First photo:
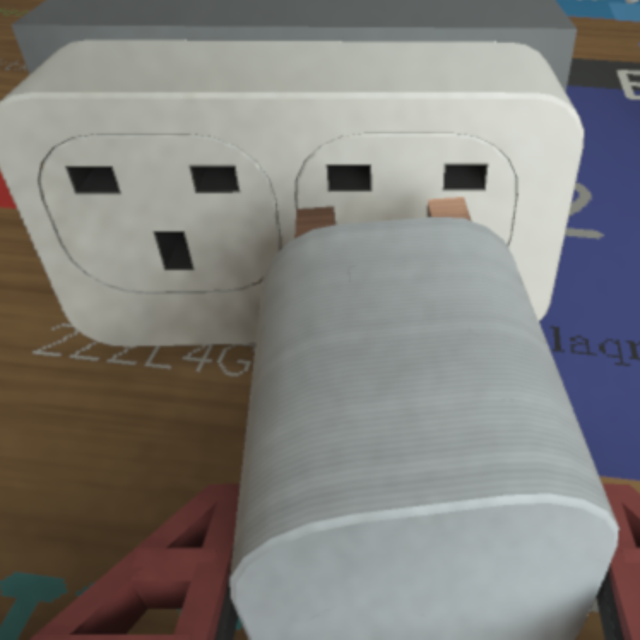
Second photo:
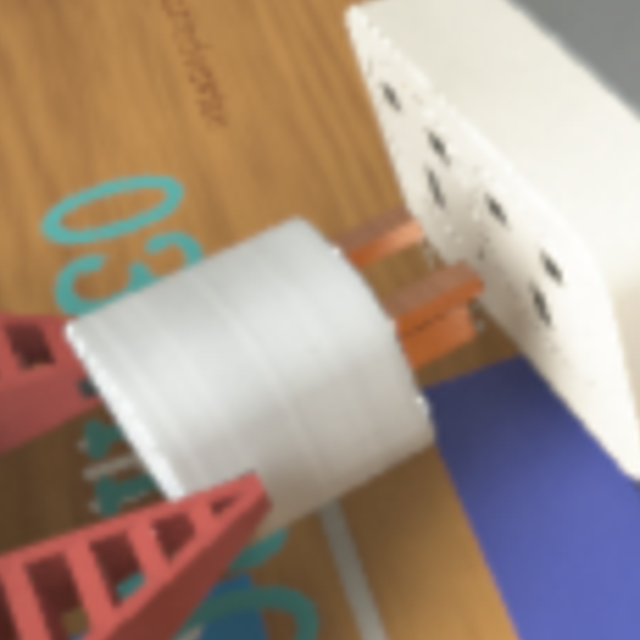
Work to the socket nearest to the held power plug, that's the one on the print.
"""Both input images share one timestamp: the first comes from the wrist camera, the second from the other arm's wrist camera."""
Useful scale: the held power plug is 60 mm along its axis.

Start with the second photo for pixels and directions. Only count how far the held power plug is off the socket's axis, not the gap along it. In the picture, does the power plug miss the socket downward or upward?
It misses upward in the picture.
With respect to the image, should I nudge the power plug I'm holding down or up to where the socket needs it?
down
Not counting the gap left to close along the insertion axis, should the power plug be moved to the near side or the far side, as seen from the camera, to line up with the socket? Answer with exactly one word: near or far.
near
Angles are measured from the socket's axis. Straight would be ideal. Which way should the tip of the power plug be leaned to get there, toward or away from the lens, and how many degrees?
Toward the lens, 3°
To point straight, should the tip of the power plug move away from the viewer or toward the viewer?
toward
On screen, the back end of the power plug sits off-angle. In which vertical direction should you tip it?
Up
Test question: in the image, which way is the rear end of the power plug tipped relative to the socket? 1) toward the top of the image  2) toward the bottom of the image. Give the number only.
2
